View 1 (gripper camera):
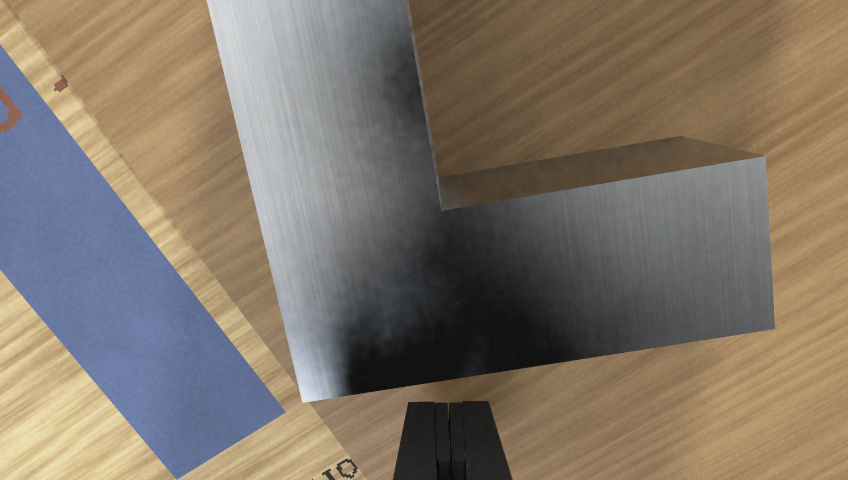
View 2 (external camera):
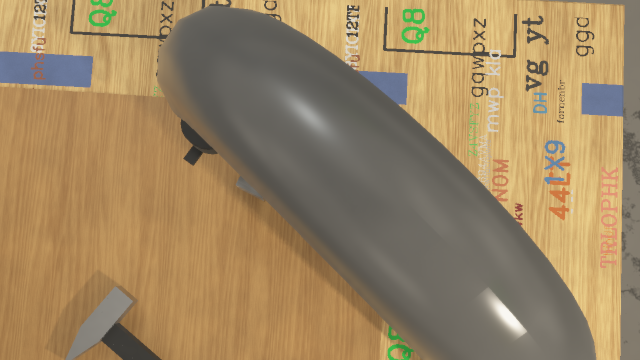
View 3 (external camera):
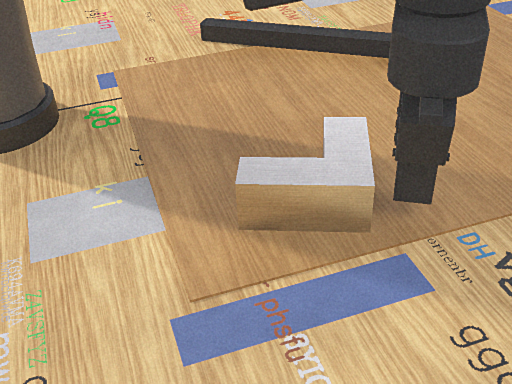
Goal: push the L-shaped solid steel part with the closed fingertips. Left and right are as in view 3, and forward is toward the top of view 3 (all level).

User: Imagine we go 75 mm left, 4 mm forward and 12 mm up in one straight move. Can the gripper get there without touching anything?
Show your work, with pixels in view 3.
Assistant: Path of the gripper's tip: [412, 194] to [286, 178]
Height above the table: 13 mm to 25 mm
After 13 mm, a finger hits the L-shaped solid steel part at [373, 172].
Answer: No.
